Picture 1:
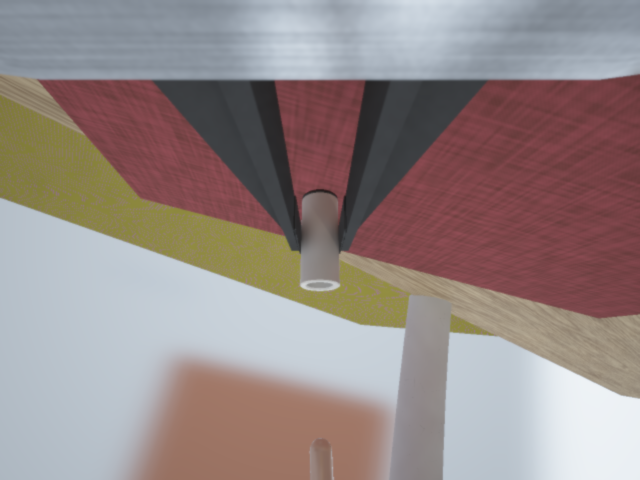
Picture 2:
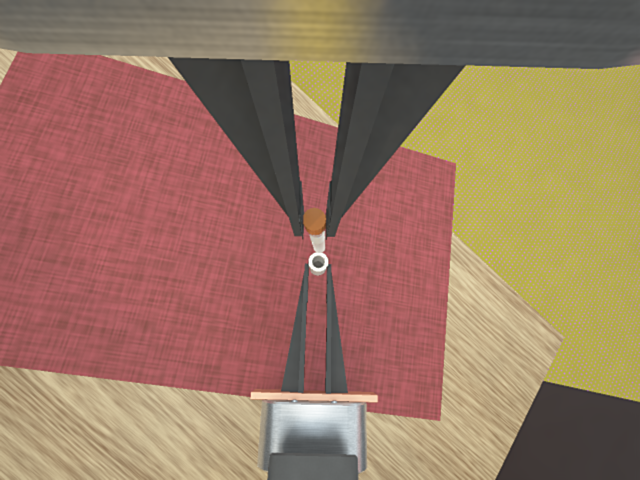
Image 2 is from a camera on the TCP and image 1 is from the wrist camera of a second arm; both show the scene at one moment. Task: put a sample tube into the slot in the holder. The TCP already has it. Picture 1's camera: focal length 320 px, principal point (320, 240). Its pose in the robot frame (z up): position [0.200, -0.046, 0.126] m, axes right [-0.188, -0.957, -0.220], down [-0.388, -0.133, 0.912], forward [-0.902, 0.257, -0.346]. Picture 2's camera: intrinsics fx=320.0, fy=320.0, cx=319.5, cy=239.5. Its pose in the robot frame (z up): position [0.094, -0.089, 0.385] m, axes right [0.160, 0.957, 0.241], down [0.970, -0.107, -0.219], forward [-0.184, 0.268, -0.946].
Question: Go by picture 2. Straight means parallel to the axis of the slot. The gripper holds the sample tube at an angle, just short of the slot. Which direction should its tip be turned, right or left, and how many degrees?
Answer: Left, 2.5 degrees

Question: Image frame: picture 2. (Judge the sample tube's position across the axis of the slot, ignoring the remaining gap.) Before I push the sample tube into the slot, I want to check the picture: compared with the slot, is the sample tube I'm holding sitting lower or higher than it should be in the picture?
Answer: higher

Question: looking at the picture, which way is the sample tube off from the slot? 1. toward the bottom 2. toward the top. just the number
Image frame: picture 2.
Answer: 2
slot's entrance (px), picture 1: (319, 286)
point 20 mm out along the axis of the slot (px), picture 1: (319, 330)
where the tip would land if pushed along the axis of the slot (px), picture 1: (320, 287)

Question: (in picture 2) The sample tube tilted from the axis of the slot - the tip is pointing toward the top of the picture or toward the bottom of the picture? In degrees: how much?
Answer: up, 1.7 degrees

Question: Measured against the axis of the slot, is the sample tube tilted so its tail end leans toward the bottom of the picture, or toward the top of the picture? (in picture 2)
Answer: down
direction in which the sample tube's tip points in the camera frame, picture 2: [0.02, 0.16, 0.99]
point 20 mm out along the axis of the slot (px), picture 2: (318, 259)
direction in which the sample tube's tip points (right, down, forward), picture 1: [-0.04, -0.91, 0.42]
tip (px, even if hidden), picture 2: (319, 248)
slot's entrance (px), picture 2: (318, 261)
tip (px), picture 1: (320, 438)
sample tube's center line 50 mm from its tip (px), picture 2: (317, 236)
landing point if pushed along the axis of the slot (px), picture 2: (318, 258)
